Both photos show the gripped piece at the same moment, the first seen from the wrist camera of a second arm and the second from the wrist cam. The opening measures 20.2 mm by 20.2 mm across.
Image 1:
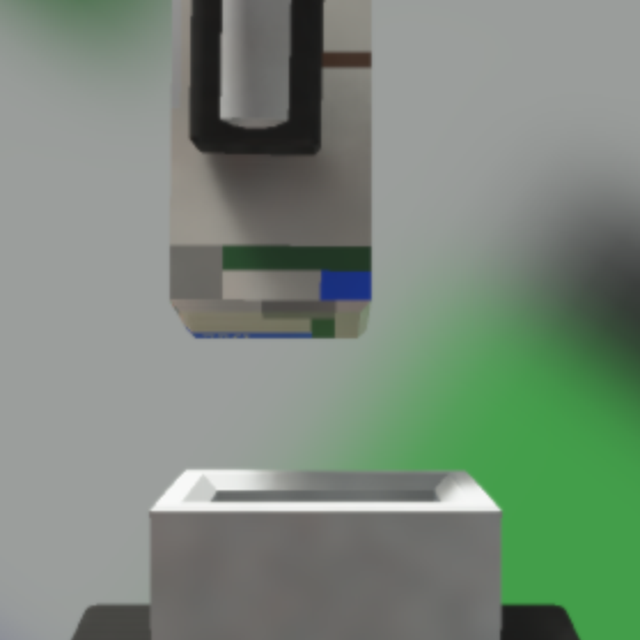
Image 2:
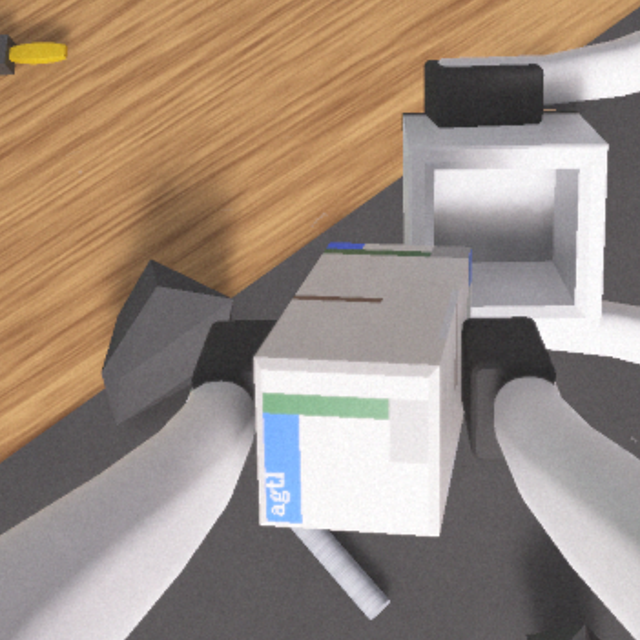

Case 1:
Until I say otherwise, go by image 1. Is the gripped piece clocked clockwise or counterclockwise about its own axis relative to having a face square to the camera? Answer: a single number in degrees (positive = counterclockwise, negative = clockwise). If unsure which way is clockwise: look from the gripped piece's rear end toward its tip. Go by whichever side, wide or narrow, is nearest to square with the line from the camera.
-2
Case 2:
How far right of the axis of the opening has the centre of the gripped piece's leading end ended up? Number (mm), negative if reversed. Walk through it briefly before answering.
Tip at [273, 325], opening at [325, 486]
Gap along the axis ≈ 13.7 mm
Pushed straight in, it lands at [274, 468]
Its miss has a component of 51.4 px left
Scale that way ≈ 10.95 px/mm
Offset = 51.4 / 10.95 = 4.7 mm
Final answer: -4.7
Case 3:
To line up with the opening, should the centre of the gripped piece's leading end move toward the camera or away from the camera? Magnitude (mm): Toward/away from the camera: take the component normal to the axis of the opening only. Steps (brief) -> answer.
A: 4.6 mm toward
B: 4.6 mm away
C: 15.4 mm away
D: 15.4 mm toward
Image 1: tip at [273, 325], opening at [325, 486]
Image 2: tip at [401, 309], opening at [507, 241]
Let g be the gap along the axis, d the offset away from image 1's camera, and s the offset to the right in image 1
s ≈ -4.7 mm
In image 1 it looks 15.3 mm out along the axis: 0.99 g + 0.11 d = 15.3
In image 2 it looks -16.0 mm across the axis (right is positive): -0.93 d + 0.36 s = -16.0
Solving: g = 13.7 mm, d = 15.4 mm
Final answer: D
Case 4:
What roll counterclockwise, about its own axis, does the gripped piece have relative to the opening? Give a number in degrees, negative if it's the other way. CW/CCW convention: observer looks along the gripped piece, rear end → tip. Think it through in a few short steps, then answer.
Across its tip, its midline runs from [188, 325] to [358, 326]
Matched to the opening, that would run from [188, 325] to [358, 326]
So it's rolled about 0°
Final answer: 0
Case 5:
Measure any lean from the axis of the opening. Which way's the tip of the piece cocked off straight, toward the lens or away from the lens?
Toward
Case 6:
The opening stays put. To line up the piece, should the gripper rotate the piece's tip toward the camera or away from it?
Rotate the tip 9° away from the camera.
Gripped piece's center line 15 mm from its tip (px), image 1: [274, 170]
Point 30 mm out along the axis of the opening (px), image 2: [536, 314]
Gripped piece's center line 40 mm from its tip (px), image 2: [349, 442]
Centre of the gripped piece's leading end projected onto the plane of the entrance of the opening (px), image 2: [398, 277]
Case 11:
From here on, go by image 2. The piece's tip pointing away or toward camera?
away
